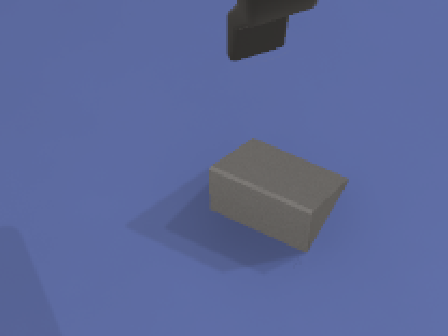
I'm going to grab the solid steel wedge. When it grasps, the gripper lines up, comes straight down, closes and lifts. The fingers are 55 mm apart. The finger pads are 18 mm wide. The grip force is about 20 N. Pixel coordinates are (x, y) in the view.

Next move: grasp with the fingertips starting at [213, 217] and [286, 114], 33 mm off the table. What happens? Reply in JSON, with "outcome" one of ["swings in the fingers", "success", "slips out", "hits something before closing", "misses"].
{"outcome": "misses"}
